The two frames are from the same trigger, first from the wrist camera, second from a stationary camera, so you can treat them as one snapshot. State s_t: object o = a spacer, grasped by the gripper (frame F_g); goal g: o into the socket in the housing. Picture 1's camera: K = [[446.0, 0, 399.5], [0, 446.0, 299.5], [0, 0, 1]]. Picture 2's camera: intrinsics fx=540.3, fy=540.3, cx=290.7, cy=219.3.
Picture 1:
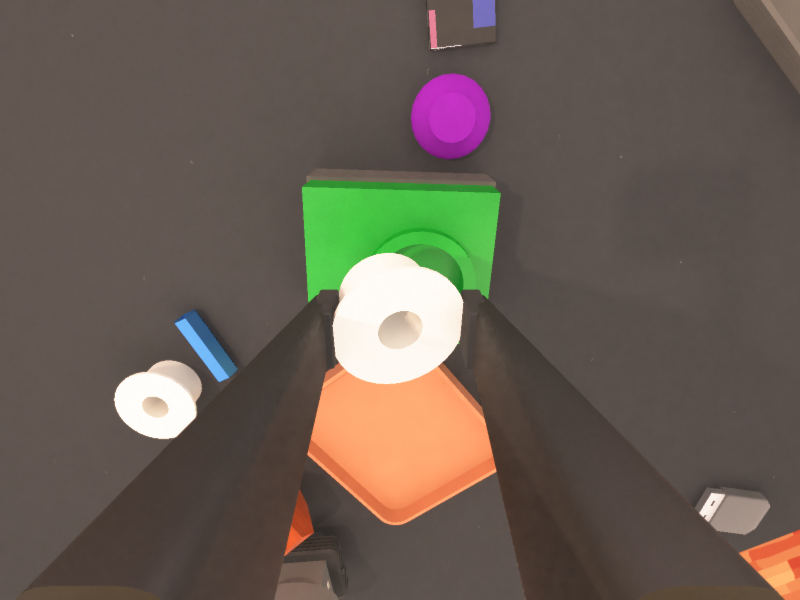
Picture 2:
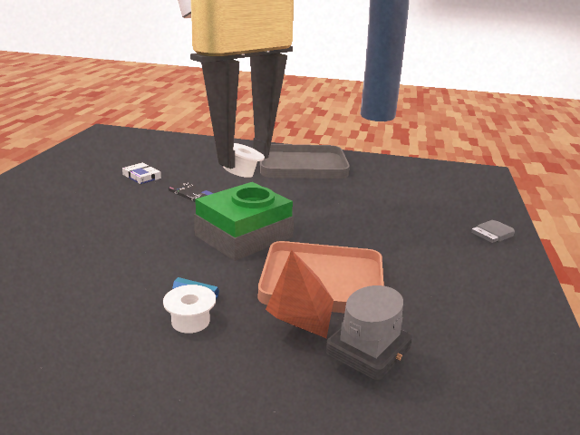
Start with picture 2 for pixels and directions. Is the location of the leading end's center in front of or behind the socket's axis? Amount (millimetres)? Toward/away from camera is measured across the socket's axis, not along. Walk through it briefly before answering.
Picture 2: leading end at (238, 170), socket at (253, 194)
Picture 1: leading end at (383, 294), socket at (420, 285)
Let g be the gap along the axis, d the offset away from picture 2's camera, and s the offset to the right in picture 2
s ≈ -17.4 mm
In picture 2 it looks 26.5 mm out along the axis: 0.91 g + 0.41 d + 0.01 s = 26.5
In picture 1 it looks 1.7 mm out along the axis: 0.37 g - 0.62 d + 0.69 s = 1.7
Solving: g = 31.0 mm, d = -3.6 mm
Answer: 3.6 mm in front

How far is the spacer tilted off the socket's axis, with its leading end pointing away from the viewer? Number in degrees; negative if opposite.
-4

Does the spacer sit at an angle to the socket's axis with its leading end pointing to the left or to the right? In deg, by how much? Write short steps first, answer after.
Leading end at (238, 170)
20 mm back along its center line: (243, 154)
If it were straight, that would be at (238, 154)
The difference has a component of 5.1 px to the right
At about 0.88 px/mm, that's 5.1 / 0.88 = 5.8 mm
Its back end leans asin(5.8 / 20) = 17° that way, so its leading end points to the left
Answer: 17° left
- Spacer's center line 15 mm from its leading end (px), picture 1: (393, 315)
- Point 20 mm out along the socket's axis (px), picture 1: (422, 303)
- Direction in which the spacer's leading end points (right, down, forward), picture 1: [-0.26, -0.51, 0.82]
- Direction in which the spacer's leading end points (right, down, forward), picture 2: [-0.32, 0.88, 0.35]
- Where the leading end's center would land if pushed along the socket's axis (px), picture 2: (238, 195)
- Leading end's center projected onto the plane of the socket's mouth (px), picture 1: (386, 268)

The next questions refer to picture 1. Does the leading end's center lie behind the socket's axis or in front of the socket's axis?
In front

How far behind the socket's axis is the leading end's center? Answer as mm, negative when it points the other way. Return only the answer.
-8.9

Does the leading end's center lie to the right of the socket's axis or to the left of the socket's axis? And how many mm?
15.4 mm left
